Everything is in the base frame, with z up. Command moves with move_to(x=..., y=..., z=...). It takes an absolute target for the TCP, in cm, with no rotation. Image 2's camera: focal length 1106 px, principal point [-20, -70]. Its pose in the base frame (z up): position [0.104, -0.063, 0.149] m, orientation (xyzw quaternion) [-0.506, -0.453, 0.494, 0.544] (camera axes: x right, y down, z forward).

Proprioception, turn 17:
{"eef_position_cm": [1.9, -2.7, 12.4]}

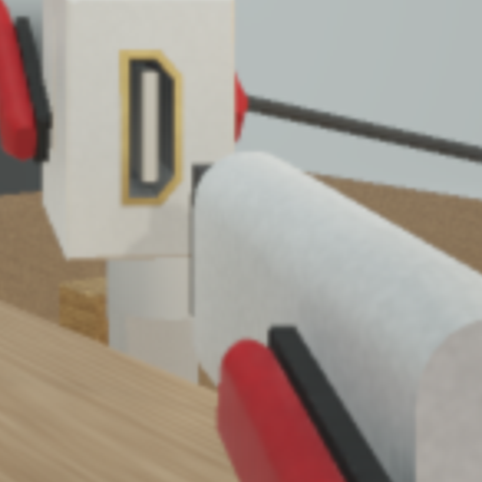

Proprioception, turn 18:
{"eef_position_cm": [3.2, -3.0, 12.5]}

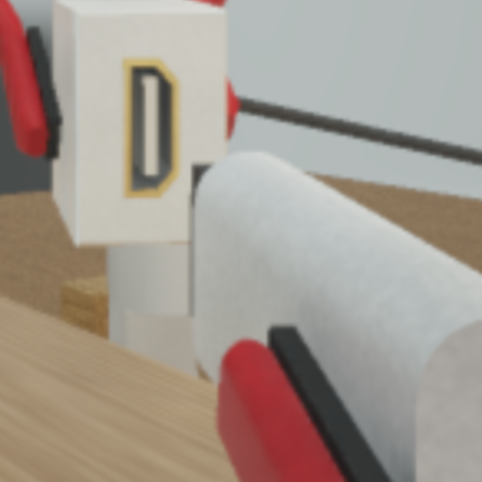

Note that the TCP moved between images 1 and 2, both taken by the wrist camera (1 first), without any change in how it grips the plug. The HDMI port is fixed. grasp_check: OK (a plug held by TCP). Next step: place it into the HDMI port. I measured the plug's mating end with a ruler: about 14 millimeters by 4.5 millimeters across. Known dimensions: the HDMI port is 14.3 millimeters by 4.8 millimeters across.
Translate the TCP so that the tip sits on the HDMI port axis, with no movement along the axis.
move_to(x=3.2, y=-3.1, z=13.1)
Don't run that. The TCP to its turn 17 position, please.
move_to(x=1.9, y=-2.7, z=12.4)
